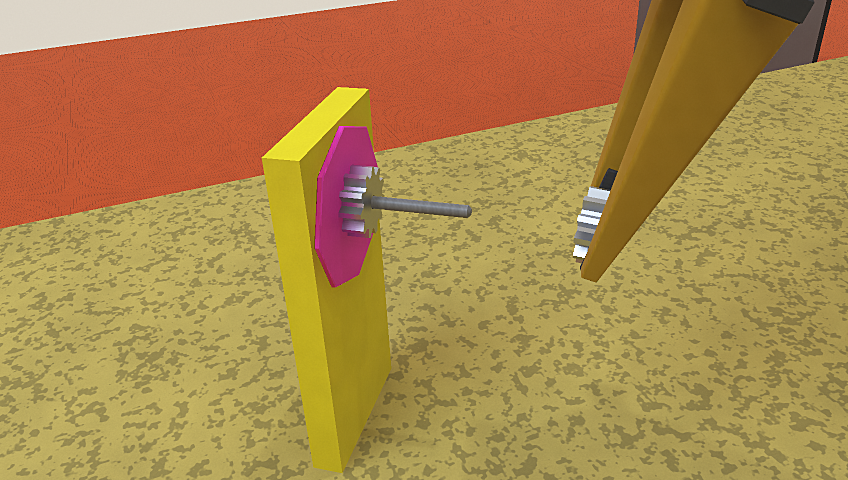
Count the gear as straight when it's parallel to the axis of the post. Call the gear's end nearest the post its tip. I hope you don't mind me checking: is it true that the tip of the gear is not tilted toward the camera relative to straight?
Yes
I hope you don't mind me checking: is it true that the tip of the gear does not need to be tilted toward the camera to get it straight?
No
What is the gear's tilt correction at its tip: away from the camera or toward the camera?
The tip needs 8° toward the camera.
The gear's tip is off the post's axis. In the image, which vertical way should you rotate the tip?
Down
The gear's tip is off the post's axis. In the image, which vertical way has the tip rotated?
Up
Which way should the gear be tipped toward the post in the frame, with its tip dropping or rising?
dropping
